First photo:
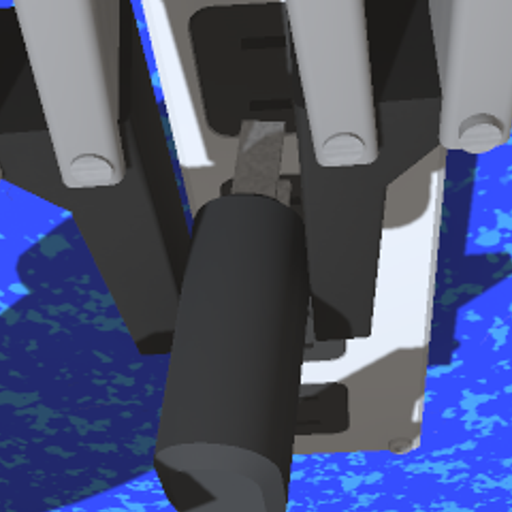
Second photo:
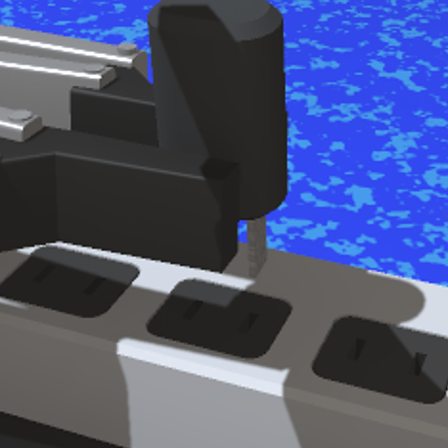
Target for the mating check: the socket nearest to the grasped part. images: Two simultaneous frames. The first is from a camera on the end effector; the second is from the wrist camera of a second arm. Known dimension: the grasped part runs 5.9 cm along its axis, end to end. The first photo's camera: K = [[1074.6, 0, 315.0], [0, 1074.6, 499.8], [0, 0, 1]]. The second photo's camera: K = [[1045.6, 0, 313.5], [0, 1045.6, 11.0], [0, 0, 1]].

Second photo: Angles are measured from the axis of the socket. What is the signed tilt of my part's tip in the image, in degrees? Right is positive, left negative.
3.1°
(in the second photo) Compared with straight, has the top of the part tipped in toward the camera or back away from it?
It has tipped 6.0 degrees in toward the camera.
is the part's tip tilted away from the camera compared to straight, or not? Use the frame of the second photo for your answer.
yes
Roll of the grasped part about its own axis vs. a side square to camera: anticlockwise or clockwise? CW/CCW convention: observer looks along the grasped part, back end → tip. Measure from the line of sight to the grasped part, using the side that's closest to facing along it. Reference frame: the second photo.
clockwise
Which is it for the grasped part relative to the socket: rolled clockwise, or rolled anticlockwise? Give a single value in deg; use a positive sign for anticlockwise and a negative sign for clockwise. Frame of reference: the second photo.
0.0
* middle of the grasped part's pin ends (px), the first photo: (267, 153)
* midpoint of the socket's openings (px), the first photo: (266, 74)
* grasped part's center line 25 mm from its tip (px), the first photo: (249, 287)
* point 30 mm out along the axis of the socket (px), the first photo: (268, 229)
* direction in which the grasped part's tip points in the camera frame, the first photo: [0.09, -0.91, 0.41]
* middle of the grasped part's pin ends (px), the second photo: (229, 262)
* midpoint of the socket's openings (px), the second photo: (220, 316)
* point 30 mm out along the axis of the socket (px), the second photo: (220, 191)
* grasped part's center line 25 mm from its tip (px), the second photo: (223, 161)
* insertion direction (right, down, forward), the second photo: [-0.03, 0.94, 0.34]
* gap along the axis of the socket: 14 mm
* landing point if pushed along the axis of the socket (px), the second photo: (229, 318)
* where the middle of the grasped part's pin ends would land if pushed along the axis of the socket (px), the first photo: (266, 85)
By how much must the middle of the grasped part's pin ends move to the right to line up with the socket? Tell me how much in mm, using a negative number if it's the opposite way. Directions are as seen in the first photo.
0
